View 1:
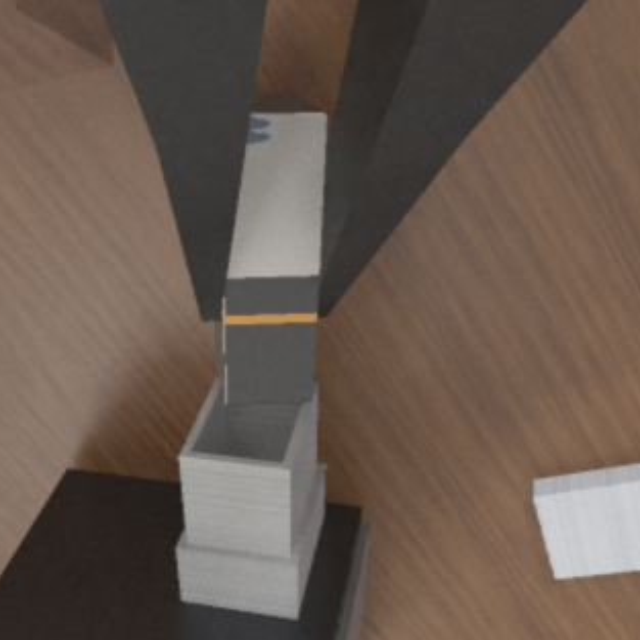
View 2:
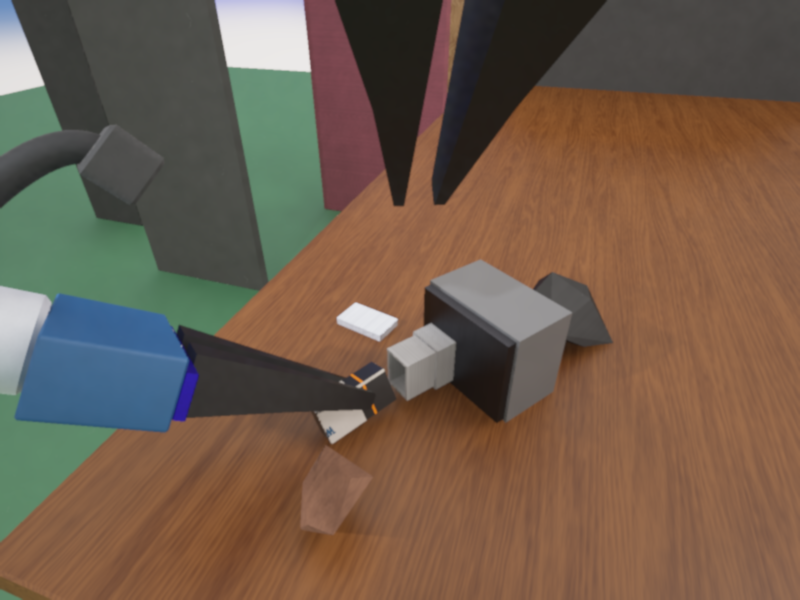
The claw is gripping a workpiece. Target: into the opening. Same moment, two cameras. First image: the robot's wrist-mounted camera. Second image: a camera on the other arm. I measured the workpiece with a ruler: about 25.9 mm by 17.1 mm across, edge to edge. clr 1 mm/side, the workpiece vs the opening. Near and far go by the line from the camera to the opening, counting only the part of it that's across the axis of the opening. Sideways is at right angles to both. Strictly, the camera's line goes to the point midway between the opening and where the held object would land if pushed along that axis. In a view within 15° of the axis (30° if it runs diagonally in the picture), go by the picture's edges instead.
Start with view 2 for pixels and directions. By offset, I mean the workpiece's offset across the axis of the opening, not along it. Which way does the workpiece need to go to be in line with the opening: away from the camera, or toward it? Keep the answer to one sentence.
It needs to go toward the camera.
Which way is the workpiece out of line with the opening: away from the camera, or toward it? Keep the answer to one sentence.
It is out of line away from the camera.
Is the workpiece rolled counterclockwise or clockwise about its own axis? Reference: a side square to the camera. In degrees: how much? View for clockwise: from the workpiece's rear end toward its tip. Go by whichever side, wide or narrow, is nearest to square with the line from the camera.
32 degrees clockwise
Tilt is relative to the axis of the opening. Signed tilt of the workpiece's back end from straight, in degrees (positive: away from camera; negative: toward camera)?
+7°
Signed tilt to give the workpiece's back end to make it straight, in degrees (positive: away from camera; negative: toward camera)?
-7°
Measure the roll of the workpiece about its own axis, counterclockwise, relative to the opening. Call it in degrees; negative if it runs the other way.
20
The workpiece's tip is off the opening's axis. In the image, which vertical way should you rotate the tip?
Down
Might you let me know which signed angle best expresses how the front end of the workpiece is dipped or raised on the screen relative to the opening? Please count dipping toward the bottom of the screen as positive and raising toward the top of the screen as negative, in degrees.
-6°
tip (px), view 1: (261, 378)
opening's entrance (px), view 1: (252, 417)
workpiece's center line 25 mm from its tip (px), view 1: (263, 257)
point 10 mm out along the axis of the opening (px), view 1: (250, 377)
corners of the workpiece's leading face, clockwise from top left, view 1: (217, 356), (291, 353), (310, 402), (227, 405)
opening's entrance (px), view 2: (397, 374)
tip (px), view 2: (384, 380)
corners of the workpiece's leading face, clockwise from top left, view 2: (372, 361), (383, 368), (396, 398), (384, 390)
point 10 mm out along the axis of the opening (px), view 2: (385, 380)
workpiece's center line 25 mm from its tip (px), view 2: (354, 400)
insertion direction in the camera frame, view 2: [0.81, -0.34, 0.48]
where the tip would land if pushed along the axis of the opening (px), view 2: (395, 374)
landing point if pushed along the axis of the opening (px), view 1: (262, 415)
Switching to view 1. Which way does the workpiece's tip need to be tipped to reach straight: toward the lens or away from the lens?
Away from the lens, by 9°.
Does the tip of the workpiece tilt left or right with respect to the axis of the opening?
left
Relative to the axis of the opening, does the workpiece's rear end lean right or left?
right
